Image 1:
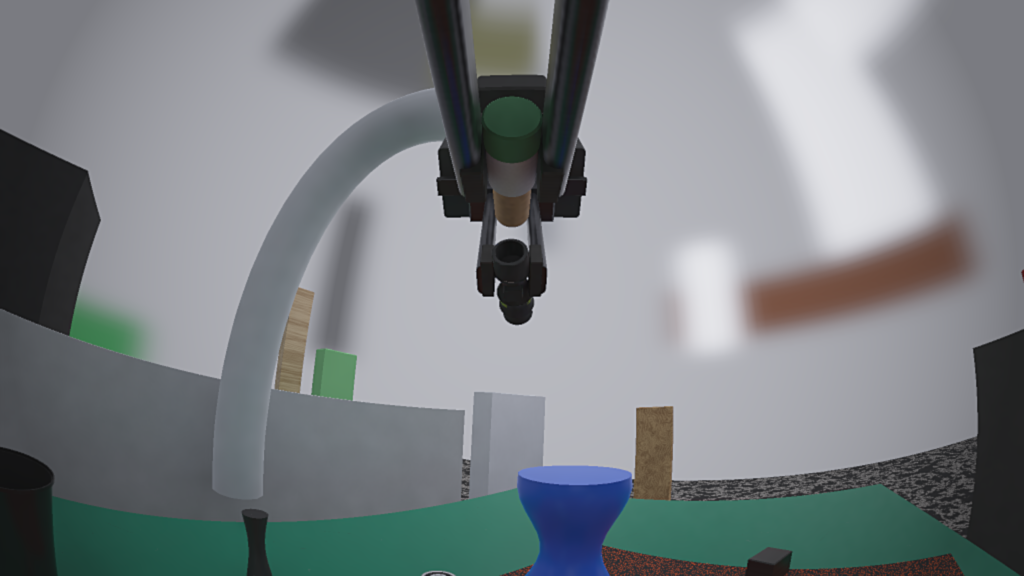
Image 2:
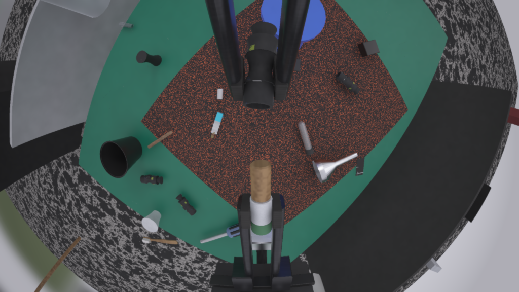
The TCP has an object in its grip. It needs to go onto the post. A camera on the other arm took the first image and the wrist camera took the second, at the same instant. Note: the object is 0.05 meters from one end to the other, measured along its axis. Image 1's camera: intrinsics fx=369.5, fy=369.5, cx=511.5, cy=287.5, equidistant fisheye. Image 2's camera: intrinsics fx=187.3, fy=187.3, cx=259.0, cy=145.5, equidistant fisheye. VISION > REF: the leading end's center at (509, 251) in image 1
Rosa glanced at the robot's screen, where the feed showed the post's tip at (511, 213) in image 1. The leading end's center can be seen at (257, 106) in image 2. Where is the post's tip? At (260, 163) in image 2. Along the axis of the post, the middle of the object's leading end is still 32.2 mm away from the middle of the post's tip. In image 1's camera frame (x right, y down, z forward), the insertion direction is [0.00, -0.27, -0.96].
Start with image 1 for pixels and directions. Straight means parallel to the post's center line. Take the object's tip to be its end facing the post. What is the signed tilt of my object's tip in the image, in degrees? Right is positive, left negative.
-5°
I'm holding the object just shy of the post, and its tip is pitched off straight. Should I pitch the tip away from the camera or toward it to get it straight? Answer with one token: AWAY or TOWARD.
TOWARD
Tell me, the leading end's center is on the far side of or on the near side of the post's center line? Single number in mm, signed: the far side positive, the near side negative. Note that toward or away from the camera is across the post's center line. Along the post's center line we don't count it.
-2.2
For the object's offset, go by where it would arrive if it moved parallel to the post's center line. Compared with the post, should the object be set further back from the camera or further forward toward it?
Further back
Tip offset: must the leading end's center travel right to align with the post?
yes
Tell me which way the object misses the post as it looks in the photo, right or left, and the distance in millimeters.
Left, 1.0 millimeters
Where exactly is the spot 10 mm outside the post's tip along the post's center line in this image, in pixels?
(511, 225)
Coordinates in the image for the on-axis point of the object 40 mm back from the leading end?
(516, 302)
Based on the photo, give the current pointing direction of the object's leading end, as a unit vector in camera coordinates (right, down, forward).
[-0.08, -0.59, -0.80]
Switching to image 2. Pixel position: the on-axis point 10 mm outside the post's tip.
(260, 147)
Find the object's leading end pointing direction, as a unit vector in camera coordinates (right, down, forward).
[-0.07, 1.00, -0.02]
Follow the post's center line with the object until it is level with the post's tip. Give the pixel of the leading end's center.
(258, 161)
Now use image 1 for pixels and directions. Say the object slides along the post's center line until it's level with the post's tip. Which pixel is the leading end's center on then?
(509, 219)
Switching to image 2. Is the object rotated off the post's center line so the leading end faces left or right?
left
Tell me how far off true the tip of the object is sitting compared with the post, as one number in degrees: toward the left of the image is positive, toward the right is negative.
5°
